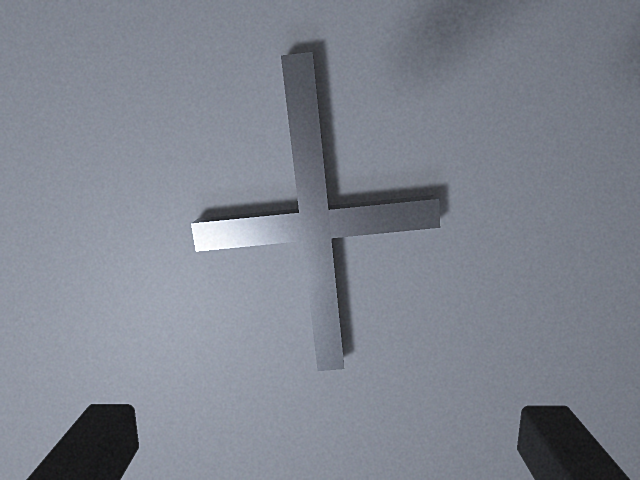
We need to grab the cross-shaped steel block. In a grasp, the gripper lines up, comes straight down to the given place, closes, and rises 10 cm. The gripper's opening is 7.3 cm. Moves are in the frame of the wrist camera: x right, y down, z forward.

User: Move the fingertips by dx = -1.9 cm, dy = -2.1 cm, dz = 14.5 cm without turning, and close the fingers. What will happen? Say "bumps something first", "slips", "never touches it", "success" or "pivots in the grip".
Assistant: success

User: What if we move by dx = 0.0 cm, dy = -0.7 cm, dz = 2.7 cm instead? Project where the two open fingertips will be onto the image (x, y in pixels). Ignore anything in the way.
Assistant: [180, 355] and [471, 356]

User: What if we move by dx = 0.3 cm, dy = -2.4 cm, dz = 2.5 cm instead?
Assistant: [190, 286] and [485, 286]
